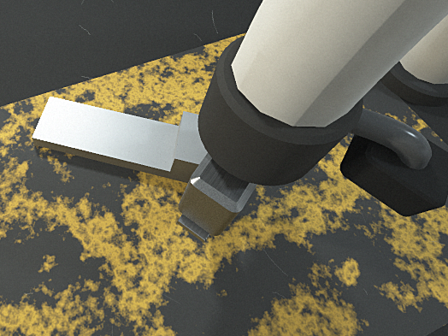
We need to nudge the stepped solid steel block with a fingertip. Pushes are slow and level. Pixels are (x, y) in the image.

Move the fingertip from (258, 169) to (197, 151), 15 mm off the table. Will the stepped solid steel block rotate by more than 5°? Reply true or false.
false
